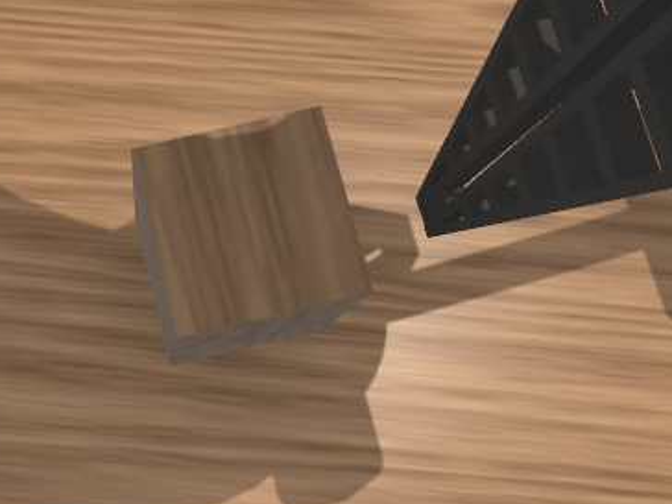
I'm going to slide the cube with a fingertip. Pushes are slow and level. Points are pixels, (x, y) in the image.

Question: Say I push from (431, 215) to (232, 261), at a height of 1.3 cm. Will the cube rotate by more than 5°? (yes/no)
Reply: no
